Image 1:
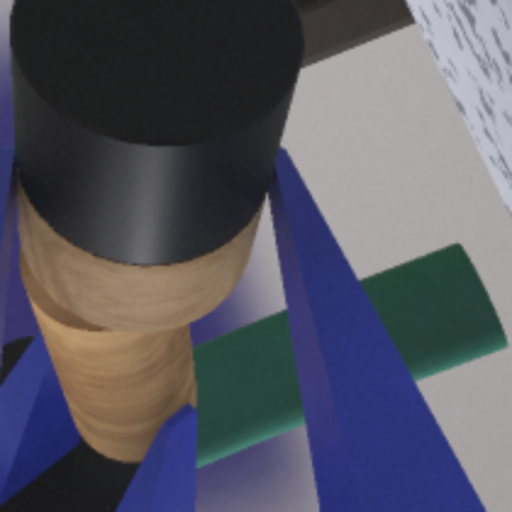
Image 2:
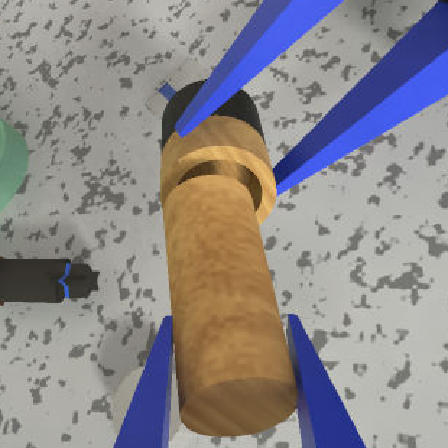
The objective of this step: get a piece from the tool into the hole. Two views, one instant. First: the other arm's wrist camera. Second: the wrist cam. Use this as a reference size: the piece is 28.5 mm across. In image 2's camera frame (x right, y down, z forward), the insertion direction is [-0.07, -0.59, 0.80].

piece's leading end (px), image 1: (99, 251)
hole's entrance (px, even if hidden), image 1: (136, 219)
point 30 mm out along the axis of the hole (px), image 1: (127, 303)
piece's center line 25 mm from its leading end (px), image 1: (113, 311)
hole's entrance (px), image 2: (218, 196)
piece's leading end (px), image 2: (208, 208)
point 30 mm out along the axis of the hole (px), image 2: (225, 256)
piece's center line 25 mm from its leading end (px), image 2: (217, 269)
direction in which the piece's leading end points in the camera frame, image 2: [-0.13, -0.69, 0.71]
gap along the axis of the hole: 12 mm
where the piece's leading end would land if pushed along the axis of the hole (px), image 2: (206, 187)
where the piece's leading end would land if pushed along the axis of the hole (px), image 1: (101, 215)
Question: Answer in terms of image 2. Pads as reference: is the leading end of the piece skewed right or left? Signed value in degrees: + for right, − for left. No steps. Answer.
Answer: -6
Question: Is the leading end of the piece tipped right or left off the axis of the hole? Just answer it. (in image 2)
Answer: left
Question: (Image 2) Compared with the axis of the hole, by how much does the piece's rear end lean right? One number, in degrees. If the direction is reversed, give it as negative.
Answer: 3
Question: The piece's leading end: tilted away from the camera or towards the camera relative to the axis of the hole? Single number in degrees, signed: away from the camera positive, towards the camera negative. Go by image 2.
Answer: -8
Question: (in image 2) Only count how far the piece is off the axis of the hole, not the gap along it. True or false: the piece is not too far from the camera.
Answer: True
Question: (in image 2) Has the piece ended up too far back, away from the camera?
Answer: No
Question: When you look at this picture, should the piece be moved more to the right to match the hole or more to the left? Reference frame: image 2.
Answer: right
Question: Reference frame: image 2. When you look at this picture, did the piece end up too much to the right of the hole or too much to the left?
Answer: left
